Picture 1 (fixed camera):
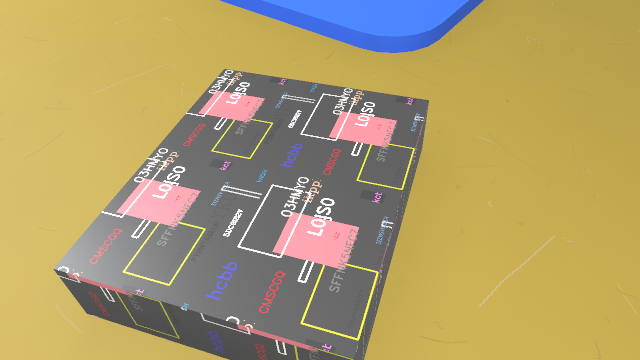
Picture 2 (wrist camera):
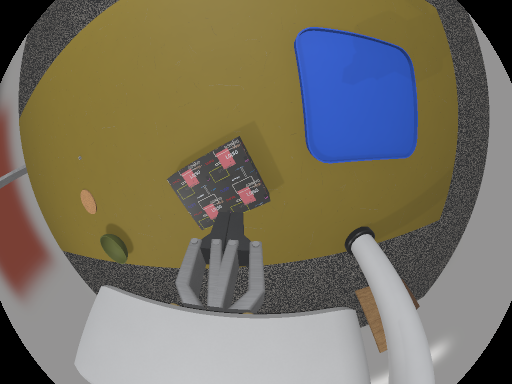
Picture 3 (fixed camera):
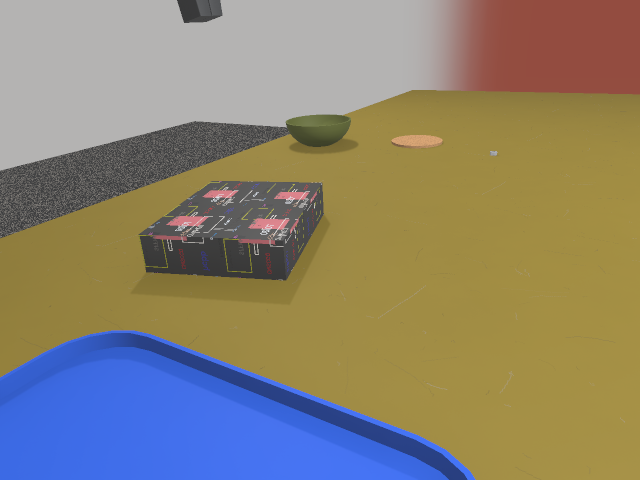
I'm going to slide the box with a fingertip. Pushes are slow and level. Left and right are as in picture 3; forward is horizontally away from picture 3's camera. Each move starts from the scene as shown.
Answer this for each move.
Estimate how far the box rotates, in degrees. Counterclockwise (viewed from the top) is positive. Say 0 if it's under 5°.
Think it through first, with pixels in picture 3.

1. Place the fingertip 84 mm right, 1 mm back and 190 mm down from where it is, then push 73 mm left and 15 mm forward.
Center of mass: (243, 222)
Path: (331, 255) to (248, 252)
Looking along the push, its line passes 49 mm left of the center of mass.
Pushing on the left turns it clockwise.
Answer: -26

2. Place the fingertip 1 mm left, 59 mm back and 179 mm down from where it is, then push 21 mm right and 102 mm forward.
Center of mass: (243, 222)
Path: (218, 281) to (261, 228)
Looking along the push, its line passes 25 mm right of the center of mass.
Pushing on the right turns it counterclockwise.
Answer: 14

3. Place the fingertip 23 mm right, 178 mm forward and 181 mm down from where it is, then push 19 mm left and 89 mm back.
Center of mass: (243, 222)
Path: (276, 186) to (251, 213)
The line of the push goes through the center of mass.
That leaves almost no lever to turn it.
Answer: 0

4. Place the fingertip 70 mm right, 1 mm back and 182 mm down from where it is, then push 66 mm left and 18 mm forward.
Center of mass: (243, 222)
Path: (314, 248) to (240, 243)
Looking along the push, its line passes 47 mm left of the center of mass.
Pushing on the left turns it clockwise.
Answer: -26

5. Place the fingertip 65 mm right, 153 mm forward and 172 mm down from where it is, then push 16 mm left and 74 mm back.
Center of mass: (243, 222)
Path: (310, 184) to (293, 207)
Looking along the push, its line passes 46 mm left of the center of mass.
Pushing on the left turns it clockwise.
Answer: -23
